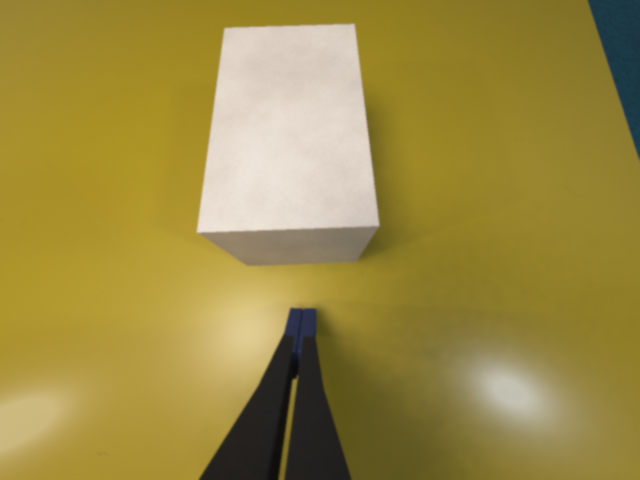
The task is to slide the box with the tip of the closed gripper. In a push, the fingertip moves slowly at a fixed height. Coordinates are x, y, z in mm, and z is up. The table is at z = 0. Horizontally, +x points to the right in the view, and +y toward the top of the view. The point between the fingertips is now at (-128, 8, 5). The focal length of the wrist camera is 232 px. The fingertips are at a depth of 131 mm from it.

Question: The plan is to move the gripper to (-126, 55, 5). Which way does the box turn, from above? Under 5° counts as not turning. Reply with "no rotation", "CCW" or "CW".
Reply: no rotation
